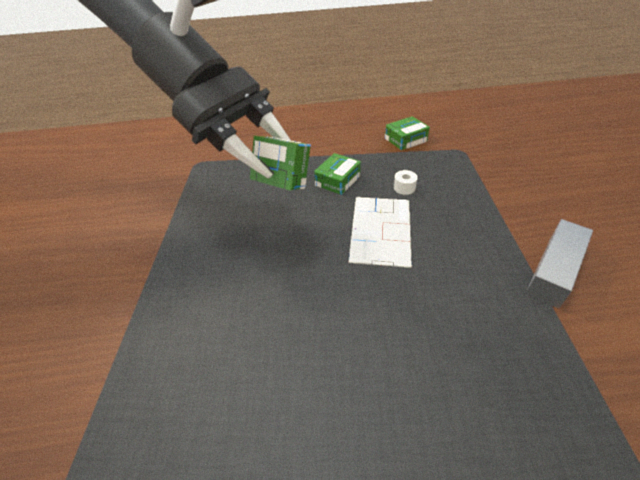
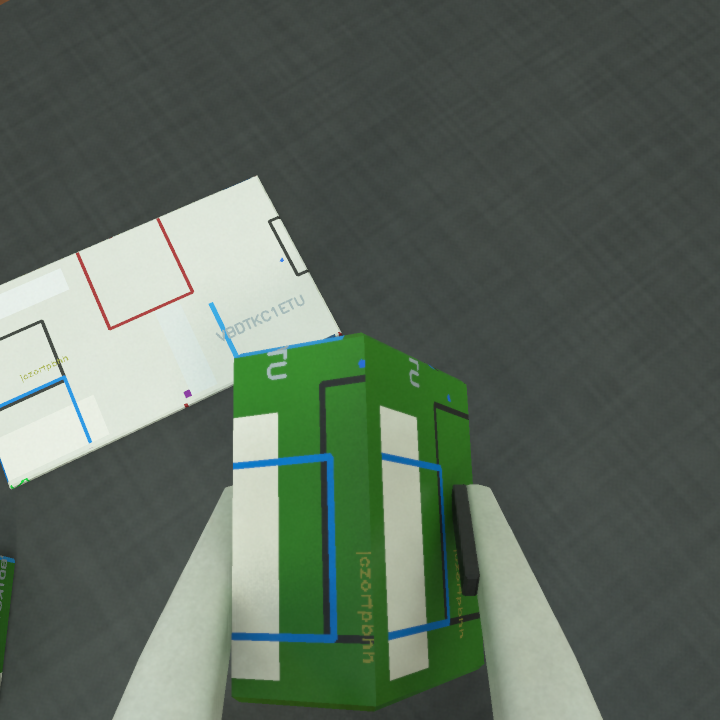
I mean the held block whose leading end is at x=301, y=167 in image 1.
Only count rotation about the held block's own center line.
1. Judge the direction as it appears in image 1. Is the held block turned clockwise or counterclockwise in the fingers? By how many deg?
Clockwise, 28 deg
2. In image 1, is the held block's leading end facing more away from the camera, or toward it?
Toward
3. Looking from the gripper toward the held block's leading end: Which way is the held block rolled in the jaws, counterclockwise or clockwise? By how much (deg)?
Counterclockwise, 28 deg
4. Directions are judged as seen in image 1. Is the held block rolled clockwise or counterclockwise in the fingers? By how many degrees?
Clockwise, 28 deg
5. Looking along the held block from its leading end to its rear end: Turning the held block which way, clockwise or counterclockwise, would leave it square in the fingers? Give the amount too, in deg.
Counterclockwise, 28 deg
